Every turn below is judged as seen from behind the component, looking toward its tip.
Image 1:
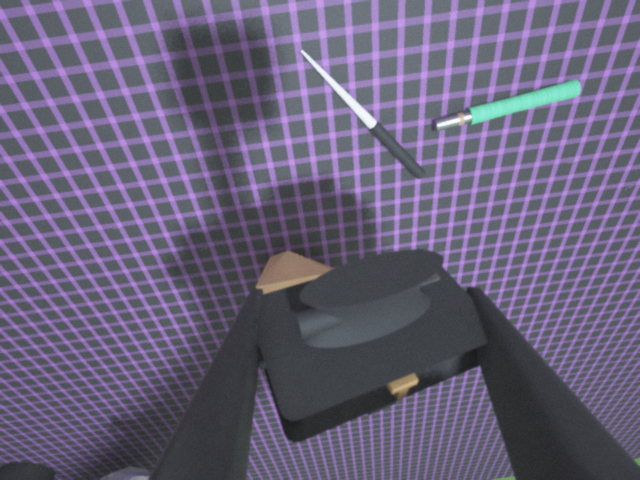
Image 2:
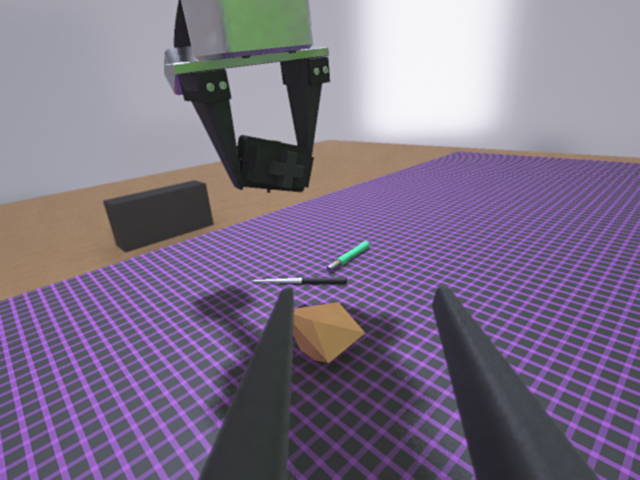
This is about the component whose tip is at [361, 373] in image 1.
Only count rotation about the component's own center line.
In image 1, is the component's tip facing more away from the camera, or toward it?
away
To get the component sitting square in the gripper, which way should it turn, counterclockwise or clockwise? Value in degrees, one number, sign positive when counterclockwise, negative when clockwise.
-21
